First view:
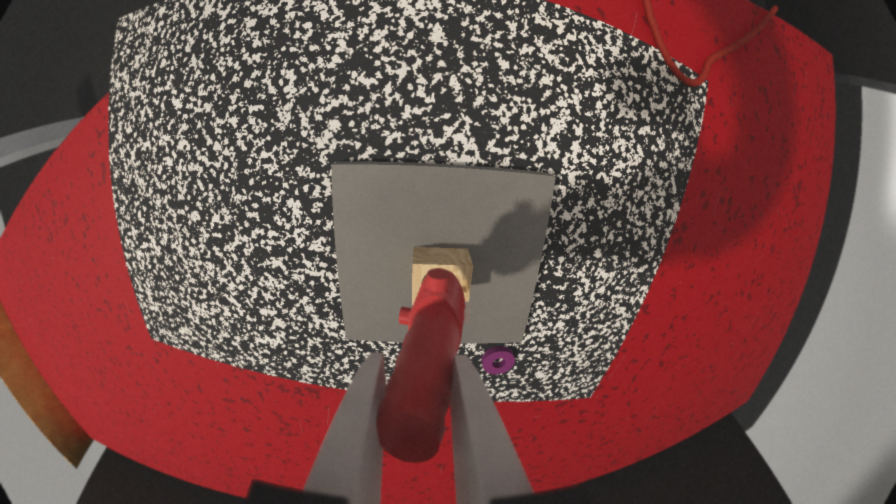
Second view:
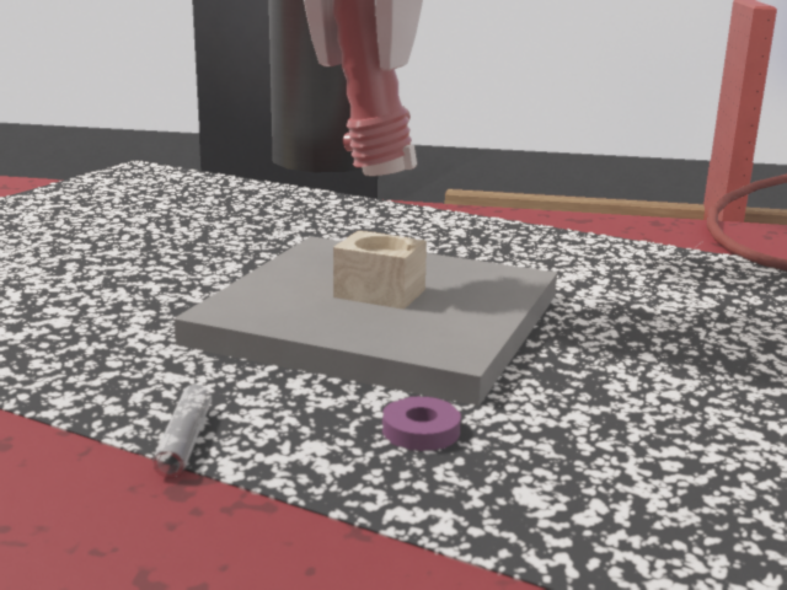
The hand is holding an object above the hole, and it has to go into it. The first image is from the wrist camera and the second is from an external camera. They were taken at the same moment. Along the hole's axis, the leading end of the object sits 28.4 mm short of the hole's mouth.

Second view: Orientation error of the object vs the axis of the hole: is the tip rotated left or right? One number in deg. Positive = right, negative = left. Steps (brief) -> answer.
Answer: Tip at x=386, y=170
50 mm back along its center line: x=366, y=43
If it were straight, that would be at x=388, y=42
The difference has a component of 22.8 px left
At about 2.59 px/mm, that's 22.8 / 2.59 = 8.8 mm
Its rear end leans asin(8.8 / 50) = 10° that way, so its tip points right
=> +10

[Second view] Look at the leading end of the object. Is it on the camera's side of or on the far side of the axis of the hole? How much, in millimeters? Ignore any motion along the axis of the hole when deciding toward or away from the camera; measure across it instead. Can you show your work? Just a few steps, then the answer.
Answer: The second view: tip at x=386, y=170, hole at x=380, y=243
The first view: tip at x=442, y=303, hole at x=441, y=286
Let g be the gap along the axis, d the offset away from the second view's camera, and s the offset to the right in the second view
s ≈ 1.8 mm
In the second view it looks 29.6 mm out along the axis: 0.95 g + 0.31 d = 29.6
In the first view it looks 7.3 mm out along the axis: 0.51 g - 0.83 d - 0.22 s = 7.3
Solving: g = 28.5 mm, d = 8.2 mm
=> far side, 8.2 mm

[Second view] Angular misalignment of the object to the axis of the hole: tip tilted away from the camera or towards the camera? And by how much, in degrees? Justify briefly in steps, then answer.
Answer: If it were straight, the object would be seen about 77° from end-on
It's seen about 80° from end-on
Its rear end leans 80 - 77 = 3° away from the camera, so its tip points towards the camera
=> towards, 3 degrees
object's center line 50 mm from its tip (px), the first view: x=419, y=391
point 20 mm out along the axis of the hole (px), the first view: x=443, y=307
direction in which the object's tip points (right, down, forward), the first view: [0.12, -0.40, 0.91]
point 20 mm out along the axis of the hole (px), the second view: x=381, y=195
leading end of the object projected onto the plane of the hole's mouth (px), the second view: x=385, y=237
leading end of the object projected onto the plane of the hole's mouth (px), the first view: x=439, y=272
